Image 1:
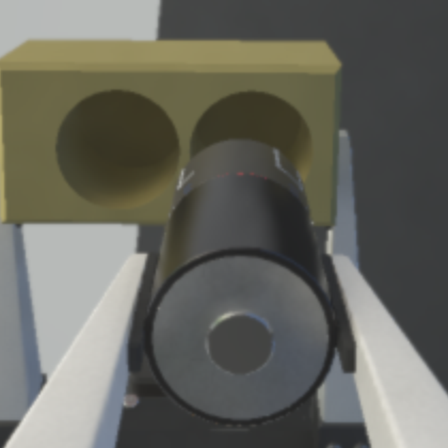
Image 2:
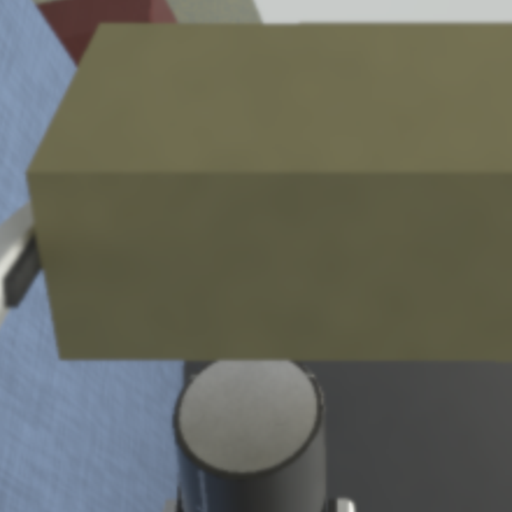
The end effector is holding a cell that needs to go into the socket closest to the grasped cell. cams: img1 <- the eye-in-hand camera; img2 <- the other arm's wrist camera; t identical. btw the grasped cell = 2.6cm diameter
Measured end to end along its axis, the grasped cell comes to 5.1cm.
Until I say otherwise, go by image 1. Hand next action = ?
Shift the cell 3 mm right and 1 mm toward the camera. Then push it straight in.
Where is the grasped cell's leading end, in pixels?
(239, 203)
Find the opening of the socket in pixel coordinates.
(251, 151)
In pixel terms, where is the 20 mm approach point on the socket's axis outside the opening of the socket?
(254, 180)
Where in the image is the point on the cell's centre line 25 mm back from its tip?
(240, 258)
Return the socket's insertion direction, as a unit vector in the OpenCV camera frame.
[-0.01, -0.17, 0.99]
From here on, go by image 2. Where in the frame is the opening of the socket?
(222, 271)
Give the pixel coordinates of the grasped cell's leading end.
(248, 408)
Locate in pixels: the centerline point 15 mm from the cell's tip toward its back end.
(253, 466)
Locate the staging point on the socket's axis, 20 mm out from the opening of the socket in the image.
(228, 361)
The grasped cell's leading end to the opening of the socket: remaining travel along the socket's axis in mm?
30 mm
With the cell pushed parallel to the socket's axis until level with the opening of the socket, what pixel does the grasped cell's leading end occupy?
(241, 277)
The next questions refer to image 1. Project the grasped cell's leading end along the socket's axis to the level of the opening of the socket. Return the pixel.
(238, 156)
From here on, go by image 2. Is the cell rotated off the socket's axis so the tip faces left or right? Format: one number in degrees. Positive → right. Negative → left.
-1
